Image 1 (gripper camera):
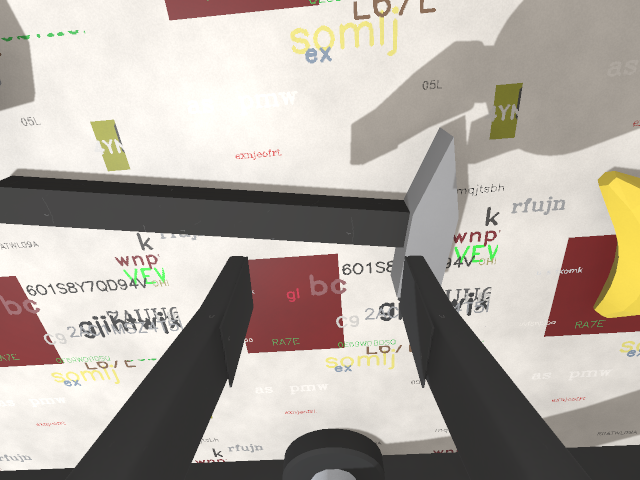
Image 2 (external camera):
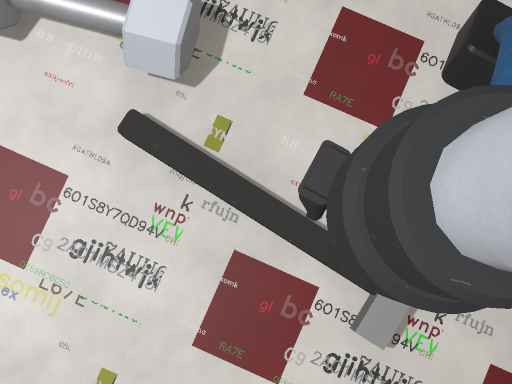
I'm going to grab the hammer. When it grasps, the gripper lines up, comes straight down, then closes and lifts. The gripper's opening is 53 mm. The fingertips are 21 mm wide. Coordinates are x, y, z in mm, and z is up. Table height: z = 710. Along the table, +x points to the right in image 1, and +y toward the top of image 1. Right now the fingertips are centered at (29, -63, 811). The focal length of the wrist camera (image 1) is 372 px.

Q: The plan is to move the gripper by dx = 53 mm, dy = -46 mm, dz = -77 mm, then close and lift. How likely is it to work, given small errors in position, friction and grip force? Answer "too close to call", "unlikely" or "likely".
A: too close to call
